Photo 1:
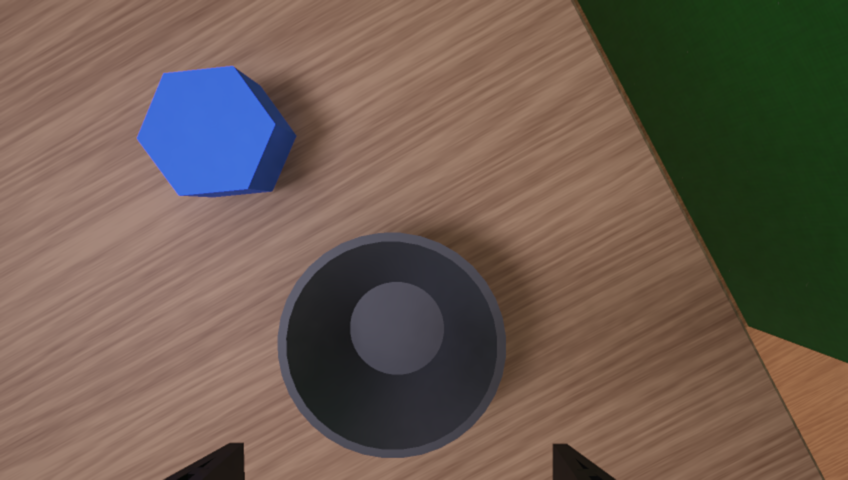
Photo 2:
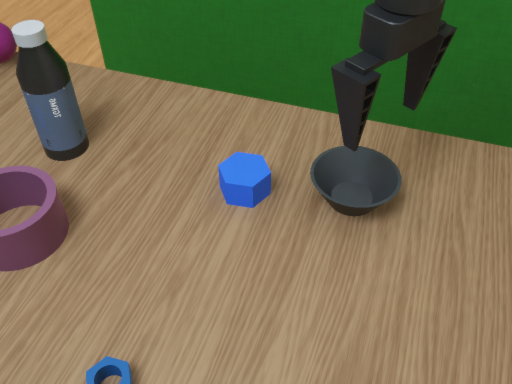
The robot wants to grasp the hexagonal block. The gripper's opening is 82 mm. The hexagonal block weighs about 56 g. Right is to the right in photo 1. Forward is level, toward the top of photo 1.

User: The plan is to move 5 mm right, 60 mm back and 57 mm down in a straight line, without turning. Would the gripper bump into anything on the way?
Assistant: No.
